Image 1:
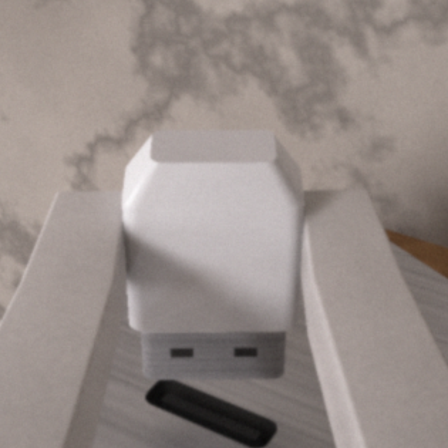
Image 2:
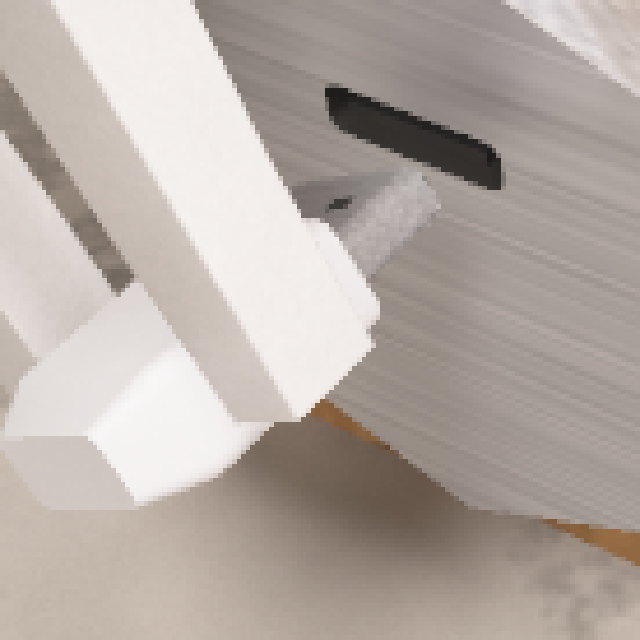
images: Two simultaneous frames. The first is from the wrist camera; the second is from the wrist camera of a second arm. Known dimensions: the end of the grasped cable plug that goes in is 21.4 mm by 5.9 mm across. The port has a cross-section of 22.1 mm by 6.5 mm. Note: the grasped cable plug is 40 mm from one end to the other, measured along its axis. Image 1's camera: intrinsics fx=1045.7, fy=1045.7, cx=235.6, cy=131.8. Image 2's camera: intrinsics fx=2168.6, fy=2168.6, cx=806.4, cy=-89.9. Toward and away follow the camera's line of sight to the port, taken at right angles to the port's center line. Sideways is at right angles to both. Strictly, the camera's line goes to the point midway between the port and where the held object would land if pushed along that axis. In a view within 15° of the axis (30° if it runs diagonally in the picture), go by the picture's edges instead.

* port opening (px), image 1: [210, 412]
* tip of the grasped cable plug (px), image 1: [213, 366]
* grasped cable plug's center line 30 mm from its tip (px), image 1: [213, 206]
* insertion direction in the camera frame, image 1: [0.01, 0.87, 0.50]
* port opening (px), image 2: [412, 137]
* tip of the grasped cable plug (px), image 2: [365, 197]
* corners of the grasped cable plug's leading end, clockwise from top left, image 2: [287, 183], [416, 162], [447, 212], [317, 230]
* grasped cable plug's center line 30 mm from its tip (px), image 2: [148, 397]
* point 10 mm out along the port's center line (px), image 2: [351, 198]
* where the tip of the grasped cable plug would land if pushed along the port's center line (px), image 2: [414, 148]
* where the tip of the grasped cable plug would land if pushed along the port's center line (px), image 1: [215, 405]
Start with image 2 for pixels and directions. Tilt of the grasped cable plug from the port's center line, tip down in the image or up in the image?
down
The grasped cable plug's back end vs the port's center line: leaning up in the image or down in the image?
up
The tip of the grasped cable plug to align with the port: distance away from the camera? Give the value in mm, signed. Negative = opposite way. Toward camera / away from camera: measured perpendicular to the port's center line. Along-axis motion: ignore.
-1
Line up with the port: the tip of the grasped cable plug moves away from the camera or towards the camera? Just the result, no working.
towards
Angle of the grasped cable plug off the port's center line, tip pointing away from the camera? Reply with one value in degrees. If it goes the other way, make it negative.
-1
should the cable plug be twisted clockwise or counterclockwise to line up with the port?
clockwise
